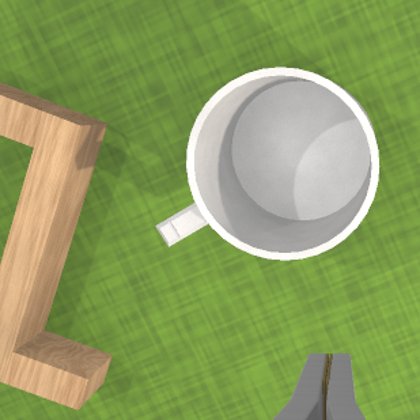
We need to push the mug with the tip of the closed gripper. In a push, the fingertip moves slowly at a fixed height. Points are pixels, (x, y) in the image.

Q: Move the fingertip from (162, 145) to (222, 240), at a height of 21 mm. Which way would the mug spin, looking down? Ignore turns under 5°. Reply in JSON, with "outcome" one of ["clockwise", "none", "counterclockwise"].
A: {"outcome": "counterclockwise"}
